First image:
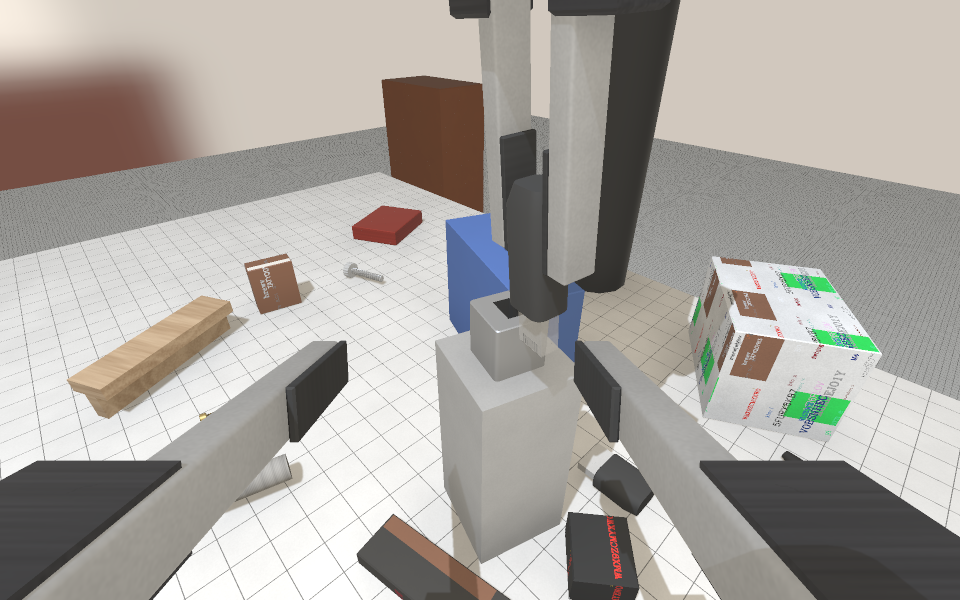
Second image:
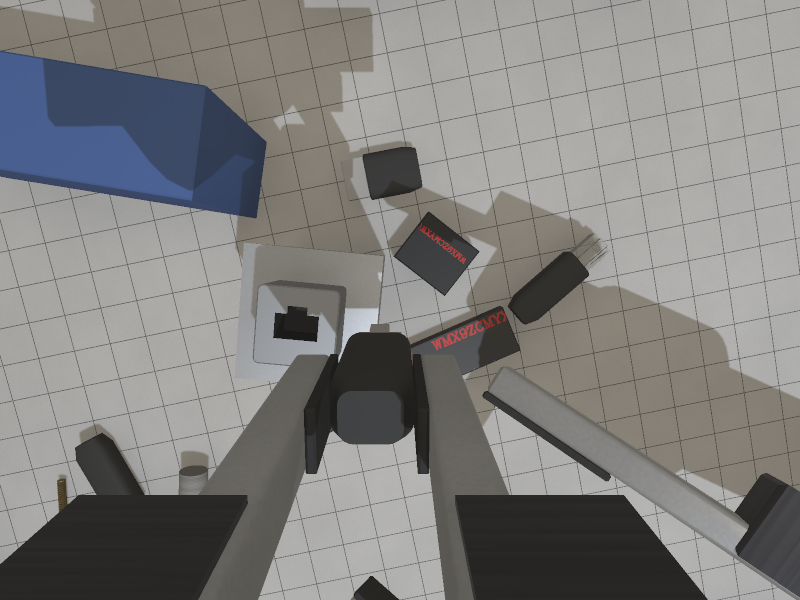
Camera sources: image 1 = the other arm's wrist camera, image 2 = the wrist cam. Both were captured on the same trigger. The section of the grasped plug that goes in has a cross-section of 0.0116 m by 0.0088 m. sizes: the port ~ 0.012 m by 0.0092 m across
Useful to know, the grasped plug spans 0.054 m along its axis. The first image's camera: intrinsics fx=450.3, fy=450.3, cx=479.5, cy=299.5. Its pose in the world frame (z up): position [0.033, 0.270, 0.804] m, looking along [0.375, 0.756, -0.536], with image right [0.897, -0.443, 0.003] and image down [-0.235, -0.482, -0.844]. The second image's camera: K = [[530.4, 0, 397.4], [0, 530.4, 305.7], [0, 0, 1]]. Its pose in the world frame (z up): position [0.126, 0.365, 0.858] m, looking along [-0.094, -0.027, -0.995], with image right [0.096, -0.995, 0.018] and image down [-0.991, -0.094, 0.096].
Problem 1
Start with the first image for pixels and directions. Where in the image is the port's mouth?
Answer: x=508, y=308
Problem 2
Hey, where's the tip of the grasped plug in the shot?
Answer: x=538, y=344
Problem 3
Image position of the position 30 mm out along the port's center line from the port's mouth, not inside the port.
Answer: x=512, y=232
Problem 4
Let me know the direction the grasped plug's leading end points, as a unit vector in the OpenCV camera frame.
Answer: [0.07, 0.83, 0.56]
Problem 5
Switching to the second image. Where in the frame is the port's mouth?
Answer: x=296, y=327
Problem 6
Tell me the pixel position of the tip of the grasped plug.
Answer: x=380, y=343
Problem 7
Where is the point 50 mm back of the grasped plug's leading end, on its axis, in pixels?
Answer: x=371, y=410
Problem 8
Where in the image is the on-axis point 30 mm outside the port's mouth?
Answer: x=272, y=346
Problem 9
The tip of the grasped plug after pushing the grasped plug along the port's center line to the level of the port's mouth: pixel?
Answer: x=380, y=343
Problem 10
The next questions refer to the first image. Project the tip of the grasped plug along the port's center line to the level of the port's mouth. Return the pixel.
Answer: x=538, y=345
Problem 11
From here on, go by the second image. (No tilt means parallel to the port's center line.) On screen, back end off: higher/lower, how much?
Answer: Lower, 4°
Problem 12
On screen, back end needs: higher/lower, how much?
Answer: Higher, 4°
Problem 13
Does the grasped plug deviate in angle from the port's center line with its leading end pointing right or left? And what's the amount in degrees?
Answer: right, 1°
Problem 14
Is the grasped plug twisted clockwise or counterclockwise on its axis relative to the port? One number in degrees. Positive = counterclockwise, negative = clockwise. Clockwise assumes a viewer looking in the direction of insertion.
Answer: +6
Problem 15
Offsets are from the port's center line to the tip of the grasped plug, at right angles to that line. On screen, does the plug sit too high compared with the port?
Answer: No
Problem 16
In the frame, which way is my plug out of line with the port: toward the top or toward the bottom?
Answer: bottom
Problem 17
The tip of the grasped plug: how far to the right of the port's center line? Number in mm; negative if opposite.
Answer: +23.0
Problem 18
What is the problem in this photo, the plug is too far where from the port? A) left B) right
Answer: B
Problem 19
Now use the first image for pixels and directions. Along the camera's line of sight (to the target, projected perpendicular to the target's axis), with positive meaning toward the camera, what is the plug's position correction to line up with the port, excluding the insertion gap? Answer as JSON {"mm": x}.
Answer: {"mm": -20.8}
